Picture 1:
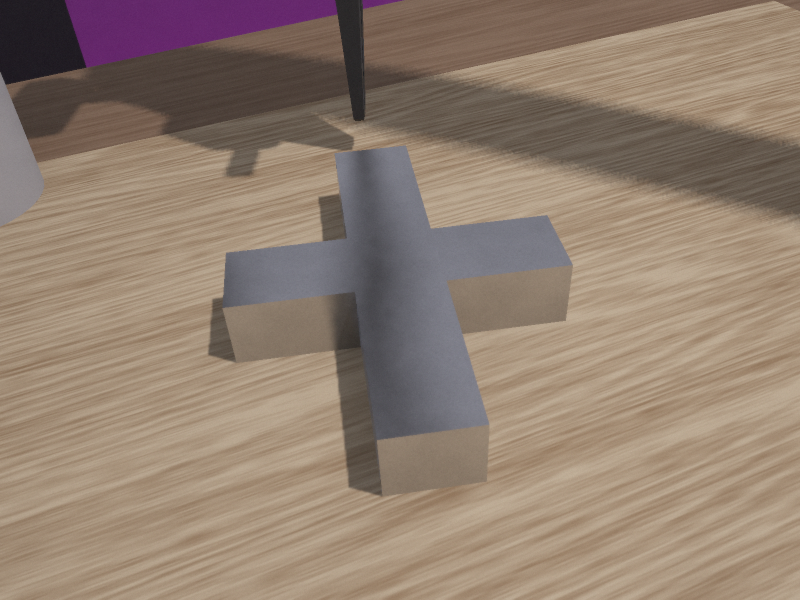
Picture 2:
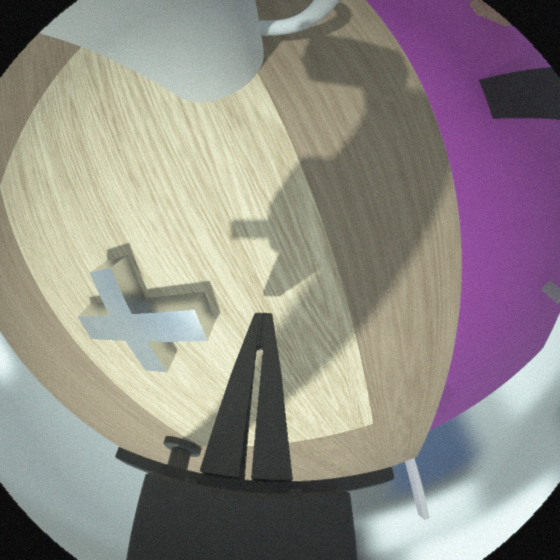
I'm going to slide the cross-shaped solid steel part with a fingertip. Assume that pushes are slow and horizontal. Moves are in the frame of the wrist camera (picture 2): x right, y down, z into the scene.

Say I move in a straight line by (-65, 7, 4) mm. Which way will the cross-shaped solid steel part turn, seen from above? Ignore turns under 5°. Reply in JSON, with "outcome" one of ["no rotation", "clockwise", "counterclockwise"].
{"outcome": "no rotation"}

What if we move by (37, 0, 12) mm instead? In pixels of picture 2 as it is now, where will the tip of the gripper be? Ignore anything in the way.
(313, 312)

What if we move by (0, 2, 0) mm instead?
(263, 317)
